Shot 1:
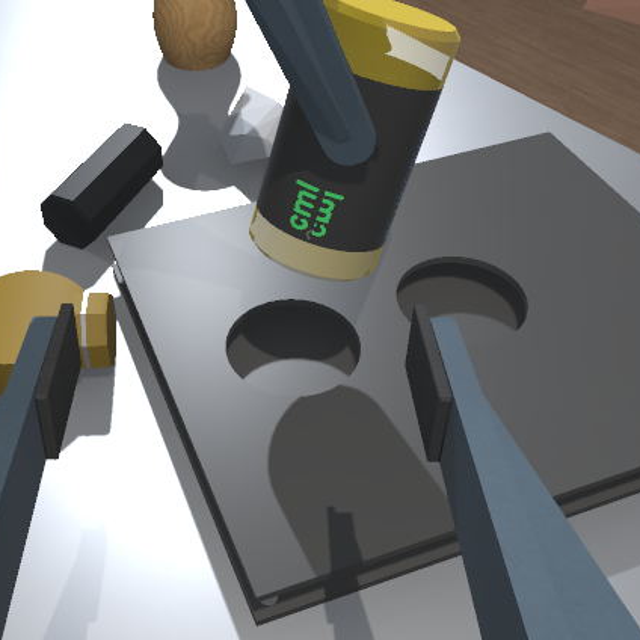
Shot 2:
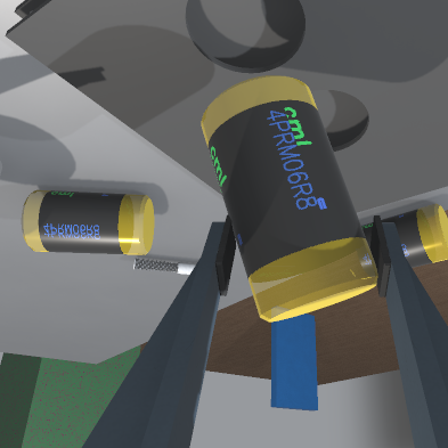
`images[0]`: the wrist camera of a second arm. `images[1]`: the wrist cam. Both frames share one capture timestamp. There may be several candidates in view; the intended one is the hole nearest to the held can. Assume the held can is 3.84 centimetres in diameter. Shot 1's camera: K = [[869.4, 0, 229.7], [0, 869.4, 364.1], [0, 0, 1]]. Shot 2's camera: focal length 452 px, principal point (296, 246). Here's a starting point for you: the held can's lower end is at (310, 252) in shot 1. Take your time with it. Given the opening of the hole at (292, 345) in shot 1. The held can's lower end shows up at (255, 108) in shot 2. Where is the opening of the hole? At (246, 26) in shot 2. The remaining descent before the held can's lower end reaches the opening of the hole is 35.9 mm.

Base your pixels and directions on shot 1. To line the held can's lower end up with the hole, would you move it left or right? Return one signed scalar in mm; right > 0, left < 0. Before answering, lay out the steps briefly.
Leading end at (310, 252), hole at (292, 345)
Gap along the axis ≈ 35.9 mm
Pushed straight in, it lands at (305, 338)
Its miss has a component of 12.4 px right
Scale that way ≈ 3.11 px/mm
Offset = 12.4 / 3.11 = 4.0 mm
So: -4.0

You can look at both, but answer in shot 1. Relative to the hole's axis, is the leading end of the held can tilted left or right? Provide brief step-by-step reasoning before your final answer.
Leading end at (310, 252)
50 mm back along its center line: (365, 83)
If it were straight, that would be at (319, 98)
The difference has a component of 47.3 px right
At about 3.91 px/mm, that's 47.3 / 3.91 = 12.1 mm
Its rear end leans asin(12.1 / 50) = 14° that way, so its leading end points left
So: left

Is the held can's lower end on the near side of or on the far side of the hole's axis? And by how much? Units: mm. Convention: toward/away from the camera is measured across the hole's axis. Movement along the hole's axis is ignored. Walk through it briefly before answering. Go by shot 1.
Shot 1: leading end at (310, 252), hole at (292, 345)
Shot 2: leading end at (255, 108), hole at (246, 26)
Let g be the gap along the axis, d the offset away from shot 1's camera, and s the offset to the right in shot 1
s ≈ 4.0 mm
In shot 1 it looks 27.5 mm out along the axis: 0.69 g + 0.72 d - 0.01 s = 27.5
In shot 2 it looks 4.4 mm across the axis (right is positive): 0.97 d + 0.23 s = 4.4
Solving: g = 36.2 mm, d = 3.6 mm
So: 3.6 mm to the far side

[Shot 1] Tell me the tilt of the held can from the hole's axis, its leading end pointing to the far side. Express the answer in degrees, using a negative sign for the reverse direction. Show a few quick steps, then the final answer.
If it were straight, the held can would be seen about 50° from end-on
It's seen about 67° from end-on
Its rear end leans 67 - 50 = 17° to the far side, so its leading end points to the near side
So: -17
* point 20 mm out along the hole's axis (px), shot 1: (294, 299)
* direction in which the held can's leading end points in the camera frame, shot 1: [-0.24, 0.82, 0.52]
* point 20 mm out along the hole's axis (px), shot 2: (244, 66)
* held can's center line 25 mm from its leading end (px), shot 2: (278, 174)
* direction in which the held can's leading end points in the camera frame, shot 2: [-0.31, -0.93, 0.22]
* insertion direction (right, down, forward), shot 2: [-0.02, -0.90, 0.44]
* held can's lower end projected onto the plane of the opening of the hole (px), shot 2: (257, 35)

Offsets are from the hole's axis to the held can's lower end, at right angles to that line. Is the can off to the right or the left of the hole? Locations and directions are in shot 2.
It's off to the right.

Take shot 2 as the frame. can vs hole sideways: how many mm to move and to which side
4.3 mm, left
